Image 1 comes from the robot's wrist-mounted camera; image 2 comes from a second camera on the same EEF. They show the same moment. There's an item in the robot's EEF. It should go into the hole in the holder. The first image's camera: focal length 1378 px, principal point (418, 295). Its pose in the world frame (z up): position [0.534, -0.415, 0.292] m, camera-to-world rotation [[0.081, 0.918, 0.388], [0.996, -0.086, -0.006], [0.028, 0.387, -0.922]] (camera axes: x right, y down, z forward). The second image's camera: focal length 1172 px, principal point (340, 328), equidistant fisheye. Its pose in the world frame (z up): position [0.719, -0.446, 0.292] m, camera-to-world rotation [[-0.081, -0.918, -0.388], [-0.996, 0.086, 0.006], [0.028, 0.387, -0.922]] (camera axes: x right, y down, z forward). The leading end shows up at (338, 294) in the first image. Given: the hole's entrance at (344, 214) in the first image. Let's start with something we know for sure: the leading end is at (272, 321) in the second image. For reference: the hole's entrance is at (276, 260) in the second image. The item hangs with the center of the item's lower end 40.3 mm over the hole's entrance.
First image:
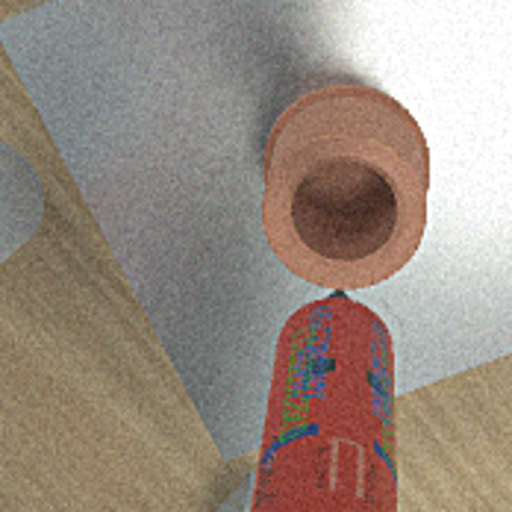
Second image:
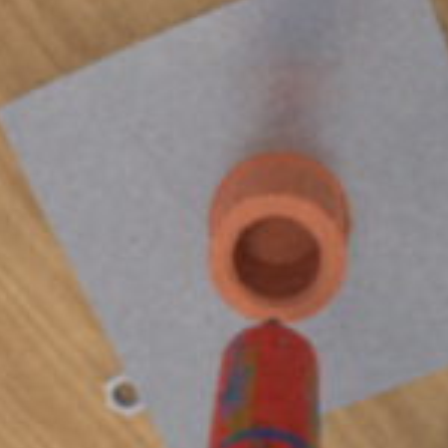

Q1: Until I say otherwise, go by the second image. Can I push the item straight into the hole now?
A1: Yes. It's lined up and straight, so slide it straight in.
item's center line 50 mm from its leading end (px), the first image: (330, 428)
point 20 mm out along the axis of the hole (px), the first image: (342, 249)
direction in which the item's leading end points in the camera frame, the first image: [-0.03, -0.39, 0.92]
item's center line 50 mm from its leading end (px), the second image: (265, 434)
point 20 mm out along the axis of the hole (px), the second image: (274, 290)
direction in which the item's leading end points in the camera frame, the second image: [-0.03, -0.39, 0.92]
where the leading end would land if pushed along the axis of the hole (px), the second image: (276, 257)
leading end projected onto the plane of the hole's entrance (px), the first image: (343, 218)

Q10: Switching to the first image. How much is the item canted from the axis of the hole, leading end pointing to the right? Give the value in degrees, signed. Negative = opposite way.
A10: 0.0

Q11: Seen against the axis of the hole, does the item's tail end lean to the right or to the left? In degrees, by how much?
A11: 0.0 degrees

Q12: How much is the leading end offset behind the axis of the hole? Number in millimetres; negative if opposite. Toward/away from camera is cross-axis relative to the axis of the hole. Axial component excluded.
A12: 0.8
